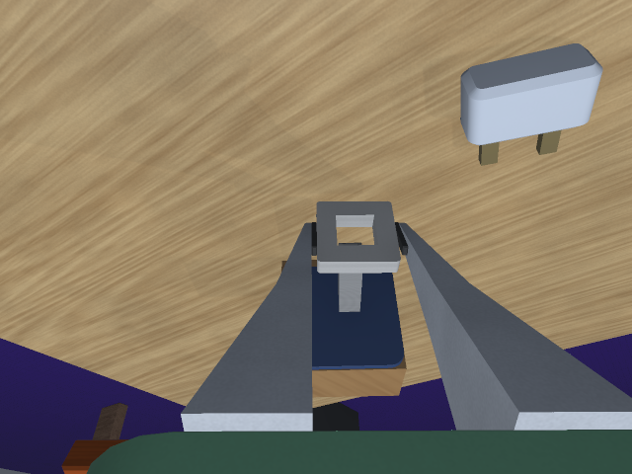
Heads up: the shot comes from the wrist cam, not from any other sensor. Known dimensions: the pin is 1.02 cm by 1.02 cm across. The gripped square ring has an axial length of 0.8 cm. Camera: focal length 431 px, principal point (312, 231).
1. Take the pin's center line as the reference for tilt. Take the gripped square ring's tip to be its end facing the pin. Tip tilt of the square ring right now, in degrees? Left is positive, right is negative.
+3°

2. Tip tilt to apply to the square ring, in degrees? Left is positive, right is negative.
-3°

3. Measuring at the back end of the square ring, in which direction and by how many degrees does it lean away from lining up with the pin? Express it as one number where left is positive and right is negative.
-3°

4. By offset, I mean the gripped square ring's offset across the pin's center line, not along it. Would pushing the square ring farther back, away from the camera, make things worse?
Yes

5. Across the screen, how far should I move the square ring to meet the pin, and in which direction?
1.7 mm to the left

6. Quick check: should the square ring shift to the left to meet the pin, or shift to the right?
It should shift to the left.
